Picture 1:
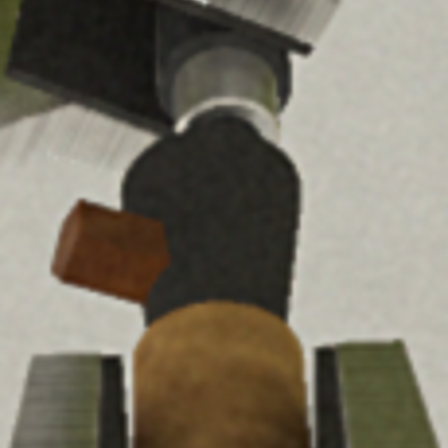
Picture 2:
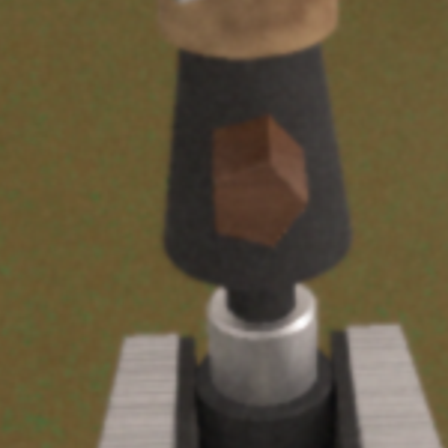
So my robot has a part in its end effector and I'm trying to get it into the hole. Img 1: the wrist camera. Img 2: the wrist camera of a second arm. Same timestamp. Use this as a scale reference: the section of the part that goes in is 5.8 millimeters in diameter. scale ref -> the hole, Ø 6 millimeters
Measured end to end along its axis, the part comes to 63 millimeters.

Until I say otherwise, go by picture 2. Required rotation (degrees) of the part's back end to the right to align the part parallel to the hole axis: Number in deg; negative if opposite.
0

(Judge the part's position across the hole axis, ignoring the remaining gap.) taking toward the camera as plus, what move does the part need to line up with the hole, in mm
-1.8 mm

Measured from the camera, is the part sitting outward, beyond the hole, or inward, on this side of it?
Inward

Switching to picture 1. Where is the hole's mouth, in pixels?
(227, 142)

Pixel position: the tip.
(209, 146)

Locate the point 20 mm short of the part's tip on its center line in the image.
(216, 313)

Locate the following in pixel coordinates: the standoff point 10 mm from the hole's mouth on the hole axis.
(231, 220)

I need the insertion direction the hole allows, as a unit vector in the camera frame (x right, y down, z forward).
[-0.02, -0.70, 0.71]

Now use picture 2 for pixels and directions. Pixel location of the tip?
(260, 301)

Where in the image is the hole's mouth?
(260, 302)

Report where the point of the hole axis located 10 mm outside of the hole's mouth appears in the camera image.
(256, 200)

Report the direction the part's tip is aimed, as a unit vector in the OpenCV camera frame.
[0.03, 0.85, 0.52]

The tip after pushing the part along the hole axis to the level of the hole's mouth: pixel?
(261, 314)

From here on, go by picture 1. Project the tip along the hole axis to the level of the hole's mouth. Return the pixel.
(208, 135)
